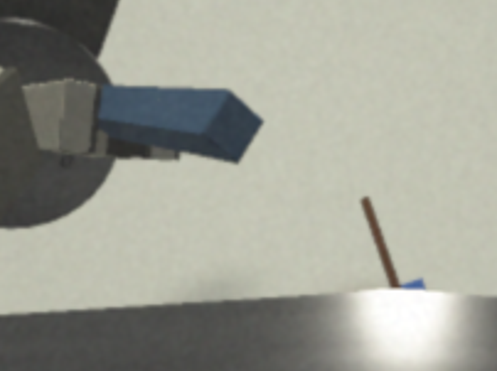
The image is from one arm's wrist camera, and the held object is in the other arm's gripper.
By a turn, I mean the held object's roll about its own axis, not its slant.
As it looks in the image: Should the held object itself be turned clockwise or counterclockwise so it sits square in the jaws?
counterclockwise
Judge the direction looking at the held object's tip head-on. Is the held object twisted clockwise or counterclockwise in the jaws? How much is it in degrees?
clockwise, 28°
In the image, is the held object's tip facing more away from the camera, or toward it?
toward
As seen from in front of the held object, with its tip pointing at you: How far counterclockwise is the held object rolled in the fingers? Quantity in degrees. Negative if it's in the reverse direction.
-28
